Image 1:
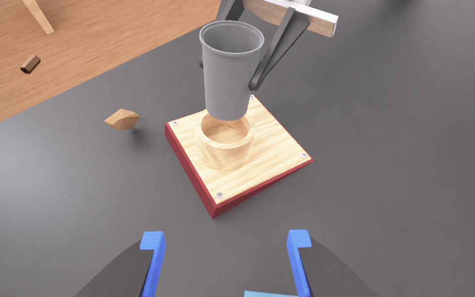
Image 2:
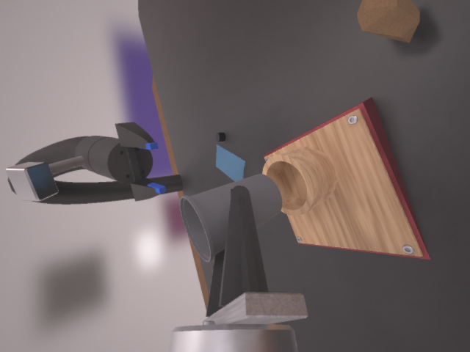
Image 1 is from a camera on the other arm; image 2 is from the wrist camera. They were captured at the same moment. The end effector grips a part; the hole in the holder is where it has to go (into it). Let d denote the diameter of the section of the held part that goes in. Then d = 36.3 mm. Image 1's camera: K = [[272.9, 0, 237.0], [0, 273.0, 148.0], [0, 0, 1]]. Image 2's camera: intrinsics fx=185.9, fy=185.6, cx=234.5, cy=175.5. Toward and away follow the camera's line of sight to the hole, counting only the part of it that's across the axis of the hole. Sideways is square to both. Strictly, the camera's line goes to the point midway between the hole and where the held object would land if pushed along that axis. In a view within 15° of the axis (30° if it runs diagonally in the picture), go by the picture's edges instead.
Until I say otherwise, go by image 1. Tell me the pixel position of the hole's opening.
[225, 125]

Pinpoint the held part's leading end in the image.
[226, 106]

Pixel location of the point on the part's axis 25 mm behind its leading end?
[228, 82]

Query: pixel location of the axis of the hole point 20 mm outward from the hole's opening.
[226, 109]

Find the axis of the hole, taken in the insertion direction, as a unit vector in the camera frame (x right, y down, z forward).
[-0.09, 0.64, 0.77]

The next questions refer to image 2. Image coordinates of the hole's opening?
[284, 186]

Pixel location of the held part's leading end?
[265, 195]

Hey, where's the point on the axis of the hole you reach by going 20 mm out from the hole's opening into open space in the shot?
[268, 193]

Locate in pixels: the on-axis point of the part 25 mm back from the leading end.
[241, 206]

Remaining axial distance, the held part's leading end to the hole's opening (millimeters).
23.4 mm

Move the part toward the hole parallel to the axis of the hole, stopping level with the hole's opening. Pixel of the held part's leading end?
[284, 186]

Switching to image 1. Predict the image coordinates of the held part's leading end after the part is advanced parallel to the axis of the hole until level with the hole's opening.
[225, 125]

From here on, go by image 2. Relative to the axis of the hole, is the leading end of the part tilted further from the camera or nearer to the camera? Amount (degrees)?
0 degrees
